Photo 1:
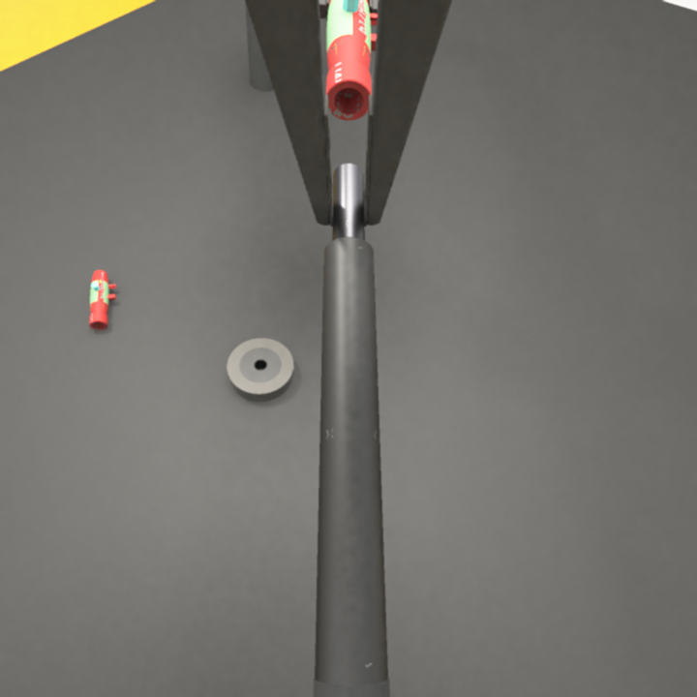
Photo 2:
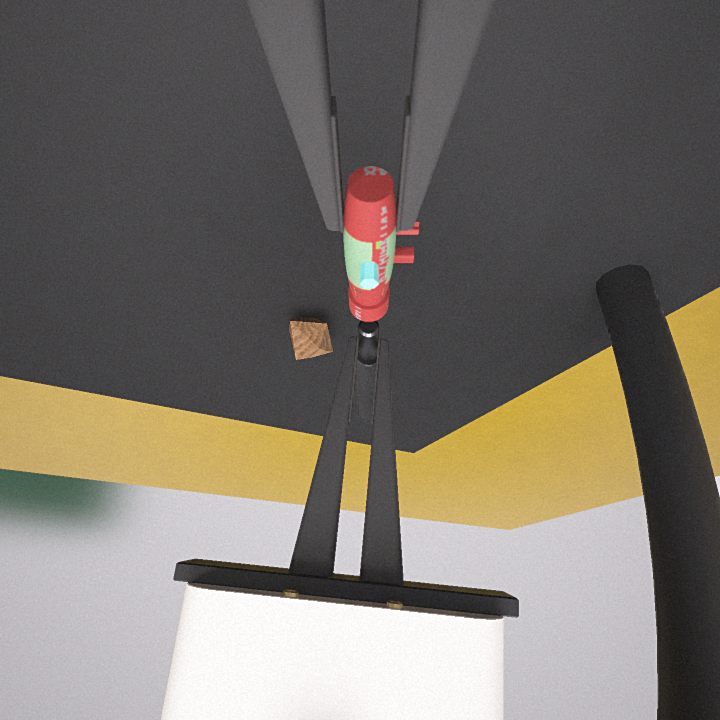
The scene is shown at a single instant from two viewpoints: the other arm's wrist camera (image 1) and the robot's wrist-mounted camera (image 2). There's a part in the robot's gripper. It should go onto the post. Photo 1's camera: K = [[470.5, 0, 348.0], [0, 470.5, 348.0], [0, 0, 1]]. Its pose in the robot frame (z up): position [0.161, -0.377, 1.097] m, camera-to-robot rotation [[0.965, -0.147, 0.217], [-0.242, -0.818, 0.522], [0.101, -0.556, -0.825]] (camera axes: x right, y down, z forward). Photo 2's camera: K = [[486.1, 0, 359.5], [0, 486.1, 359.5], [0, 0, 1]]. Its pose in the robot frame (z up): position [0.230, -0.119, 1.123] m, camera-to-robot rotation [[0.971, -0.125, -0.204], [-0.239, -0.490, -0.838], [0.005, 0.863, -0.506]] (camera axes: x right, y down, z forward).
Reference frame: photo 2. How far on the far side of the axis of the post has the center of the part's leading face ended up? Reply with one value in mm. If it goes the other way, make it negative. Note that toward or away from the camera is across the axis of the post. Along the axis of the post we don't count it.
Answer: -4
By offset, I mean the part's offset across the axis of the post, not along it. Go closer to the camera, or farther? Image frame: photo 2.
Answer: Farther.
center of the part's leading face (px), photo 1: (348, 101)
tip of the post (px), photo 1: (348, 173)
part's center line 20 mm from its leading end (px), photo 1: (348, 58)
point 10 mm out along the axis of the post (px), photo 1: (348, 146)
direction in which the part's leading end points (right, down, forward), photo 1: [0.00, 0.90, -0.44]
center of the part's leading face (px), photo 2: (368, 304)
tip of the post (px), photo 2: (368, 326)
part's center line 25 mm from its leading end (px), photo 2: (369, 262)
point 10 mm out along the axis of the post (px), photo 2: (368, 314)
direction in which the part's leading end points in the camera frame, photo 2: [0.01, 0.38, 0.92]
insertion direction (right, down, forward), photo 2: [0.01, 0.37, 0.93]
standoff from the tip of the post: 24 mm
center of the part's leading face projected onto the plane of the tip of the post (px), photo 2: (368, 334)
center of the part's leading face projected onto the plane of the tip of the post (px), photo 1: (349, 162)
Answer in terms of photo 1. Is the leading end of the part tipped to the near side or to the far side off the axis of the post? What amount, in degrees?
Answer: 0°
